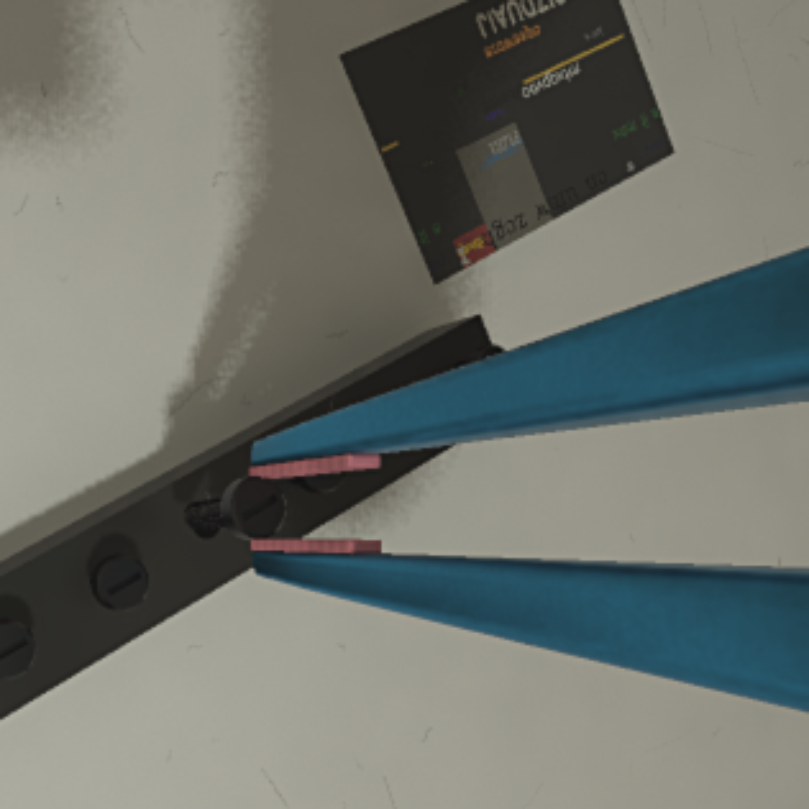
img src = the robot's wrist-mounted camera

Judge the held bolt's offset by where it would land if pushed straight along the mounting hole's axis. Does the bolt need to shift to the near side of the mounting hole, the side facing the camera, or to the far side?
far
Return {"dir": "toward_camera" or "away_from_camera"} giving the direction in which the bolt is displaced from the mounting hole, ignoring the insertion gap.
{"dir": "toward_camera"}
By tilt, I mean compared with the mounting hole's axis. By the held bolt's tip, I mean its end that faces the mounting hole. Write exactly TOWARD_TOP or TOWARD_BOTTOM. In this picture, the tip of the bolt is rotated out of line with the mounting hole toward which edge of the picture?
TOWARD_BOTTOM
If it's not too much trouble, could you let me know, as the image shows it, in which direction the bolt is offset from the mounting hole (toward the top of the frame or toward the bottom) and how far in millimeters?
Toward the top of the frame, 1.4 mm
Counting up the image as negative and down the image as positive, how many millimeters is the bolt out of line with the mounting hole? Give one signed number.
-1.4 mm
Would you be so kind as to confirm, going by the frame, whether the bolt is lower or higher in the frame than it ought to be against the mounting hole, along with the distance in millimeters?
Higher, 1.4 mm
